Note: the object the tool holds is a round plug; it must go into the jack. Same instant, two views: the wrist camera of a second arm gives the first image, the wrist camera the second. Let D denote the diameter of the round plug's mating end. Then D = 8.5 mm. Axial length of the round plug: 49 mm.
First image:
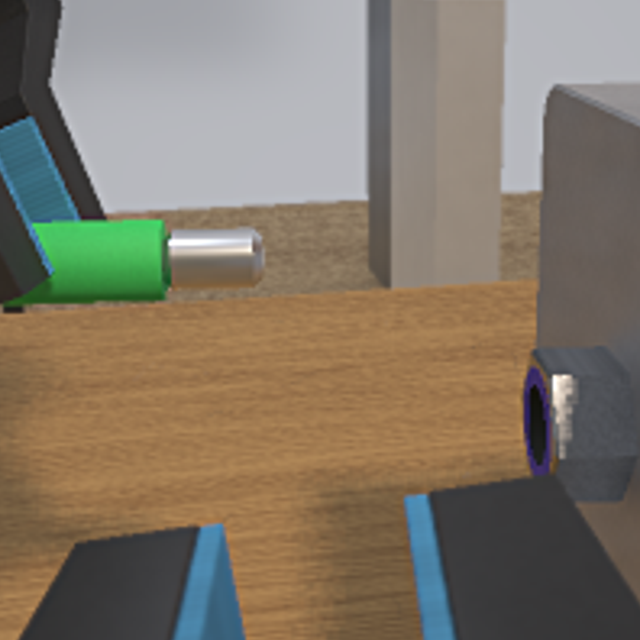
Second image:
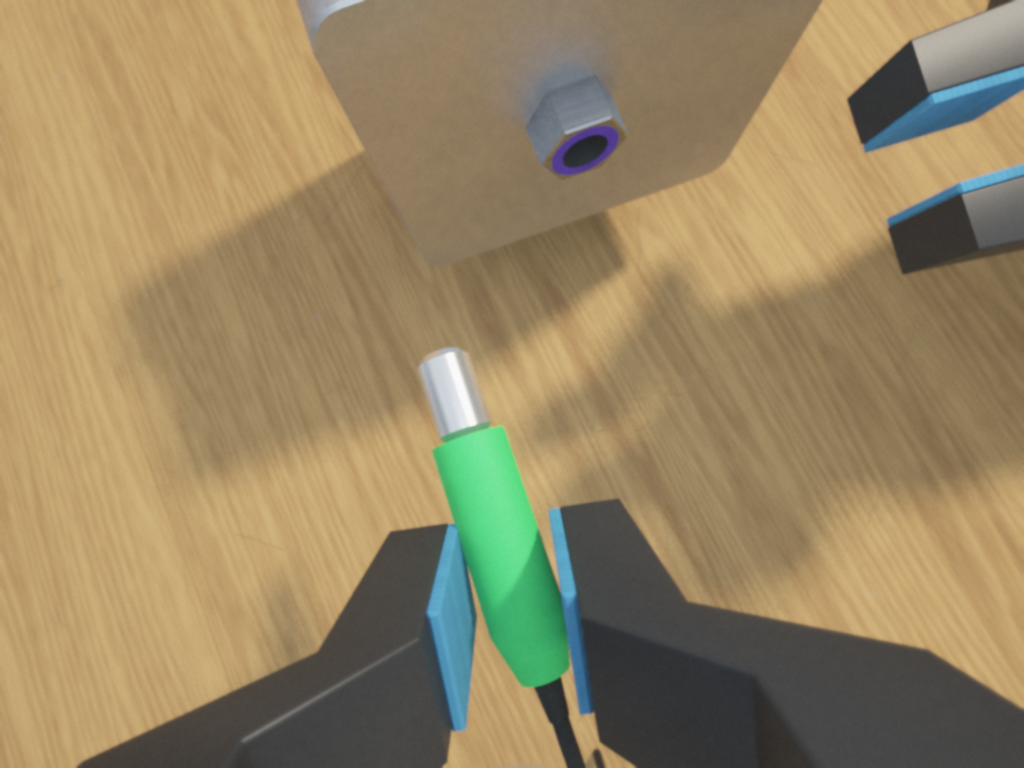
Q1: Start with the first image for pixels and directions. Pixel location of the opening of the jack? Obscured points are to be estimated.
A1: (536, 425)
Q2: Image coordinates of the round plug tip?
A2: (262, 257)
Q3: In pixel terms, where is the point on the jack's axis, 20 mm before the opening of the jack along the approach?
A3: (362, 430)
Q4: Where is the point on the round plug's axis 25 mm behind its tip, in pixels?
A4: (85, 262)
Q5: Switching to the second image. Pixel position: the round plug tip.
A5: (440, 355)
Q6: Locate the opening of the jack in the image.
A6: (584, 151)
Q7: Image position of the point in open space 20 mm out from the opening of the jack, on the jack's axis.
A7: (623, 245)
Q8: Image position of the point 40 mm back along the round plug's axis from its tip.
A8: (523, 609)
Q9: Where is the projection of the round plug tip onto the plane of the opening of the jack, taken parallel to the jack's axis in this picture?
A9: (384, 184)
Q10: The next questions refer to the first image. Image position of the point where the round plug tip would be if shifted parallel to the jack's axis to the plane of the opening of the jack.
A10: (479, 252)
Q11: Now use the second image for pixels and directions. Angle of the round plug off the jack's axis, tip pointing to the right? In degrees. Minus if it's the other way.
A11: 0
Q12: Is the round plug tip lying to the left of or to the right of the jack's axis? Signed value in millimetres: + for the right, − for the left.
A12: -35.3
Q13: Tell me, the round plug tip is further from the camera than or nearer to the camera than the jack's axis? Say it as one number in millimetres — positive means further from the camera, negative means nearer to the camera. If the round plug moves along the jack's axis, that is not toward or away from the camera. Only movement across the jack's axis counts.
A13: -14.8
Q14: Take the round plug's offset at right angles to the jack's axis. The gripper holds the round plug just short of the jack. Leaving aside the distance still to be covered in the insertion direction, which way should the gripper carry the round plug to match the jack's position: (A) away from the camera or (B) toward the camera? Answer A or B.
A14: A
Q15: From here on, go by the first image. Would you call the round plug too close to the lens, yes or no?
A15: No
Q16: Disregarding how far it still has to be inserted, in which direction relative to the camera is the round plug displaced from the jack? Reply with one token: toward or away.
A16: away
